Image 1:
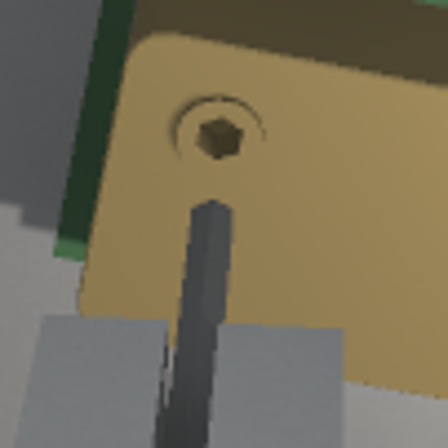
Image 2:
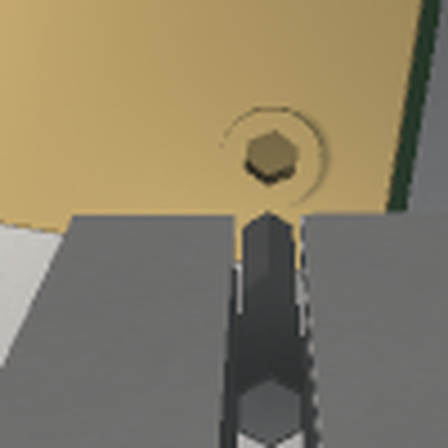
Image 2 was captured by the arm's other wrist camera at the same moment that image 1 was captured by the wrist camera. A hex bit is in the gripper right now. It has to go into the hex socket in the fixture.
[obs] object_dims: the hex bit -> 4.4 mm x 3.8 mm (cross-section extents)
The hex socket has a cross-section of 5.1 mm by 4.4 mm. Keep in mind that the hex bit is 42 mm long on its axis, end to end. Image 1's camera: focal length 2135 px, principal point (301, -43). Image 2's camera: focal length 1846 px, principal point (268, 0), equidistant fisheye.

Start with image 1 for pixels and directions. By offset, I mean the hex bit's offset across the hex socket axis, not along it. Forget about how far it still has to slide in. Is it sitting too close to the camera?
Yes
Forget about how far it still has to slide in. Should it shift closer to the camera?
No
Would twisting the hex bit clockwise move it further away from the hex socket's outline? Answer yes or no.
No
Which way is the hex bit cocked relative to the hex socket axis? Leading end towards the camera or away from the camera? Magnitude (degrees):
0°
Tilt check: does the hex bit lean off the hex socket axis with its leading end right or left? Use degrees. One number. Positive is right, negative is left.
0
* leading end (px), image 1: (212, 217)
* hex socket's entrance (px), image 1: (219, 138)
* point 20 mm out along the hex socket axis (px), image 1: (208, 244)
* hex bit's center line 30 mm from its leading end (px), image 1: (191, 415)
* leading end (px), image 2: (268, 238)
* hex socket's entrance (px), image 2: (271, 158)
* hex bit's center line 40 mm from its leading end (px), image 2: (269, 402)
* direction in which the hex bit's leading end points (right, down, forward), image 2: [0.00, -0.10, 0.99]
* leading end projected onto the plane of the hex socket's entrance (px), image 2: (268, 187)
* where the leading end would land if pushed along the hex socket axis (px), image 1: (223, 116)
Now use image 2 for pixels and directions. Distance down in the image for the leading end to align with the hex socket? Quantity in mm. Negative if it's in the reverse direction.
-3
